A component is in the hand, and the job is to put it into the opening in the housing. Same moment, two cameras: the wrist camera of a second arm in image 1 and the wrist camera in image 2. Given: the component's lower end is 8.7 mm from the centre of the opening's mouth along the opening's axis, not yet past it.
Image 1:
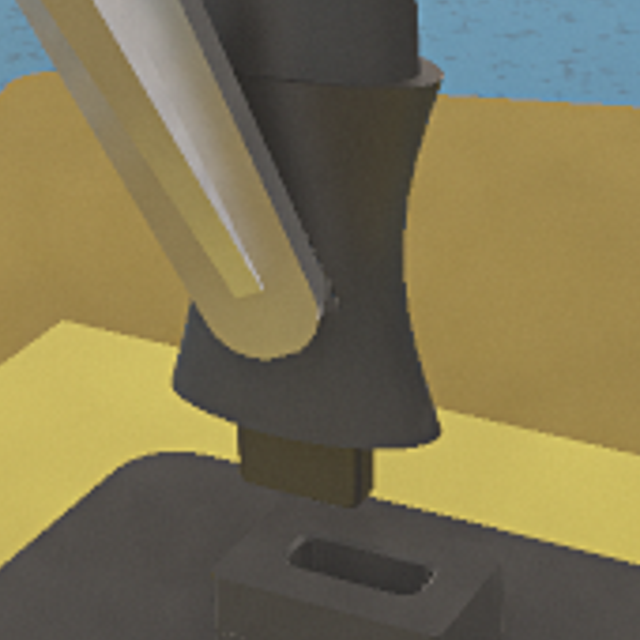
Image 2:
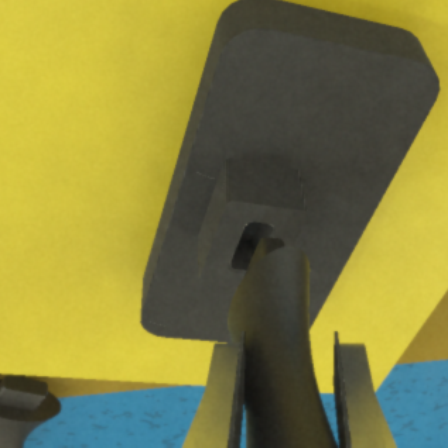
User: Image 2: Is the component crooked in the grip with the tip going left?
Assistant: Yes
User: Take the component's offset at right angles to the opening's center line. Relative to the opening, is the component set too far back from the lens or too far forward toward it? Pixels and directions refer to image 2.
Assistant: Too far forward toward the lens, 6.1 mm.
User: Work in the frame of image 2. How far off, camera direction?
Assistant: 6.1 mm too close to the camera.
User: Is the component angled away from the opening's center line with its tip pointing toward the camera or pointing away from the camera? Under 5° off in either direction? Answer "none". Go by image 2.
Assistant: none
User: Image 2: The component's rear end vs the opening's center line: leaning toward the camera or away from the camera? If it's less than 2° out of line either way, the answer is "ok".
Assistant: ok
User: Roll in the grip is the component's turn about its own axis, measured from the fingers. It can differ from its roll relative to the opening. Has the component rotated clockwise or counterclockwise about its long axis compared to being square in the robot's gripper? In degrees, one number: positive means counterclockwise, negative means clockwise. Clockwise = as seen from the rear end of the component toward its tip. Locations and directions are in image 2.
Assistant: -18.2
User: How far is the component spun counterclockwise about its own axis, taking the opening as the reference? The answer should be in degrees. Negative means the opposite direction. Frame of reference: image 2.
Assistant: -0.2
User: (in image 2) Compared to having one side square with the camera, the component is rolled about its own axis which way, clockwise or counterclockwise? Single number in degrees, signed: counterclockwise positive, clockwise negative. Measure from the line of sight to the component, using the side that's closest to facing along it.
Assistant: -21.1
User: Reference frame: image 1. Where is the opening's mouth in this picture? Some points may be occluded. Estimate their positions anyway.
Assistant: (359, 562)
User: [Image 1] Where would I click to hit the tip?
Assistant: (306, 484)
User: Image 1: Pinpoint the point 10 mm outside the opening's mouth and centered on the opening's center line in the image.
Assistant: (357, 487)
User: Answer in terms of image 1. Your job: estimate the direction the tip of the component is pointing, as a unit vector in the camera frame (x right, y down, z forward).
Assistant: [-0.02, 0.83, 0.55]
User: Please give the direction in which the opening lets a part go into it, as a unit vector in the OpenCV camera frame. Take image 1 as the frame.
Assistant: [-0.02, 0.83, 0.56]
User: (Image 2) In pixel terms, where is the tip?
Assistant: (263, 260)
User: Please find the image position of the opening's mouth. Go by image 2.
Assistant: (251, 249)
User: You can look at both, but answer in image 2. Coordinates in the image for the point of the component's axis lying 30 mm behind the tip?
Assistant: (278, 389)
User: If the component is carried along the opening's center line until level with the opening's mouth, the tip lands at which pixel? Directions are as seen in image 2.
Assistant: (259, 230)
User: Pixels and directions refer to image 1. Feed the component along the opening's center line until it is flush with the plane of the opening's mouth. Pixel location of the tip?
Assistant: (309, 548)
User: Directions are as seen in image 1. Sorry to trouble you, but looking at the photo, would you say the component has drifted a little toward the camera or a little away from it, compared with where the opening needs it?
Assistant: away
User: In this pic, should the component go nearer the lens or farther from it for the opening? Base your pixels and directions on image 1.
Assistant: Nearer
